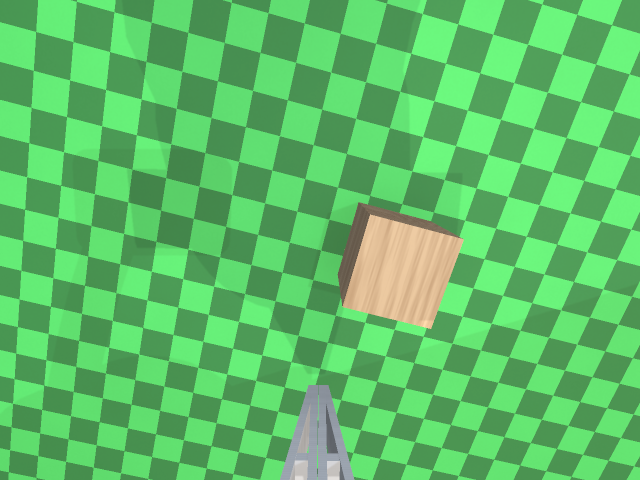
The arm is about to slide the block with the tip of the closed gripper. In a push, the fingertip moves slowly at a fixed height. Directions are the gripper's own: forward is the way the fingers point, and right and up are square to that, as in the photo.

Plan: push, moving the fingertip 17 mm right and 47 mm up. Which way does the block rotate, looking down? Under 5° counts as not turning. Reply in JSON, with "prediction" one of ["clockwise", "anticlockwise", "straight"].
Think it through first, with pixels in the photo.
The push goes from [318, 401] to [372, 273].
In the photo, it goes mostly up.
The center of mass is at [391, 259].
The push's line passes left of the center of mass.
Pushing up, left of the center of mass, turns it clockwise.
Answer: {"prediction": "clockwise"}
